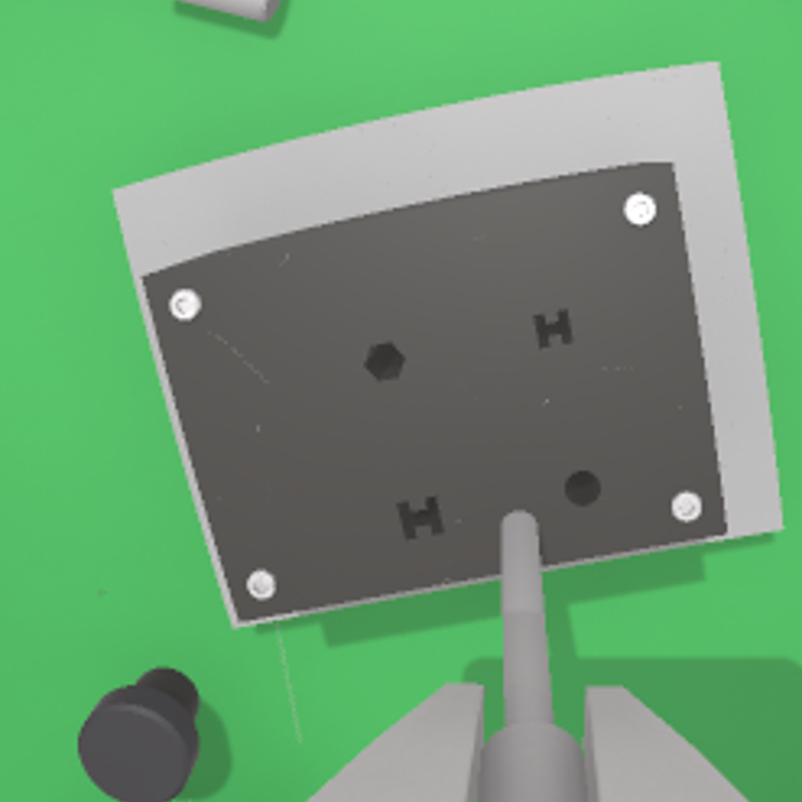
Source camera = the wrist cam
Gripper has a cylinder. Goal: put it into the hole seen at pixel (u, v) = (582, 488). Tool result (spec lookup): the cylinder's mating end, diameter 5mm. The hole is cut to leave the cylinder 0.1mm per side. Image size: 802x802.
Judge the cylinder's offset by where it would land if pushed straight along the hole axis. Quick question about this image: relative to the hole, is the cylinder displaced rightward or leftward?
It's displaced leftward.

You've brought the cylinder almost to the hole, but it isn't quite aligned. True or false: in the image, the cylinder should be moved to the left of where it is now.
False

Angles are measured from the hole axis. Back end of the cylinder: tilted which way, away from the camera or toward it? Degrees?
Away from the camera, 7°

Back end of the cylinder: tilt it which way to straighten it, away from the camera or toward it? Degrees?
Toward the camera, 7°

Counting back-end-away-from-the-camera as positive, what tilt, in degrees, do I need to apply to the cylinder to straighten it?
-7 degrees

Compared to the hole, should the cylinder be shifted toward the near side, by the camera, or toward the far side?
Toward the near side, 3.1 mm.

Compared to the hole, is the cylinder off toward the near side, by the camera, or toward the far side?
Toward the far side, 3.1 mm.
